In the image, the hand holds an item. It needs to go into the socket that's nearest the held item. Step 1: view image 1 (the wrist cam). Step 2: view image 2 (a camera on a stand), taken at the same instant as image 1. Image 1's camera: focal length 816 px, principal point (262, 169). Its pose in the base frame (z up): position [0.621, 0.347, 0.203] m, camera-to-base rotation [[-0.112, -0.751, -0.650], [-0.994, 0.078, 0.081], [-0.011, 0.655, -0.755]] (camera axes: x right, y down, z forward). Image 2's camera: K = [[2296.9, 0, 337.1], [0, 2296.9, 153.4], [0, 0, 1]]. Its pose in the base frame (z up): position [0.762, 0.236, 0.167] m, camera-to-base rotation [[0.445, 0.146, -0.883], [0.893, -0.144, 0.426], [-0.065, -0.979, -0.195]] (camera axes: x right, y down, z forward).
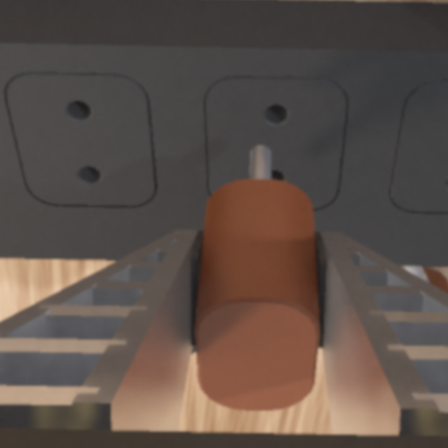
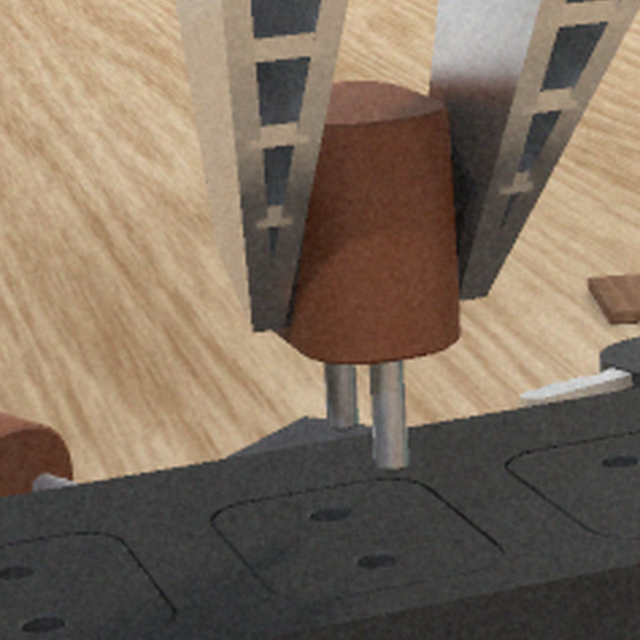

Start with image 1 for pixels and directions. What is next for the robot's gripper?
Shift the item 3 mm right and 1 mm to the near side. Then guide it straight in.

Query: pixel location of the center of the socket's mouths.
(274, 148)

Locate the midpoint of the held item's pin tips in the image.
(260, 185)

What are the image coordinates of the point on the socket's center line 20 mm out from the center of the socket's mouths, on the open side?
(274, 208)

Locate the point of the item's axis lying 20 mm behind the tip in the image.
(258, 251)

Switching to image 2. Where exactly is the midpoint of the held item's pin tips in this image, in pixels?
(367, 446)

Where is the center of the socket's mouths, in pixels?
(352, 535)

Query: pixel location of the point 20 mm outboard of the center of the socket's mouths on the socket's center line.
(342, 390)

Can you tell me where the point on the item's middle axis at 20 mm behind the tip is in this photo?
(357, 299)

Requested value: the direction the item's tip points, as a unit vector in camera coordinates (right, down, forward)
[0.06, 0.98, 0.19]

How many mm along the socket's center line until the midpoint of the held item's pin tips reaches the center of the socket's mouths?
12 mm

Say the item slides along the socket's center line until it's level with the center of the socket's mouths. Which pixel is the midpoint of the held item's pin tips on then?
(372, 528)

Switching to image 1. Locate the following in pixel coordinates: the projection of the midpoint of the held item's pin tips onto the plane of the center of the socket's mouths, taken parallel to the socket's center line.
(260, 151)

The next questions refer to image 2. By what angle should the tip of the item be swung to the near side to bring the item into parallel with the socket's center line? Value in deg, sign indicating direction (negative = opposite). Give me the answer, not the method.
0

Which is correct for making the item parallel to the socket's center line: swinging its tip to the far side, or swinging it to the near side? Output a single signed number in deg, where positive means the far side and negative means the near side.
0
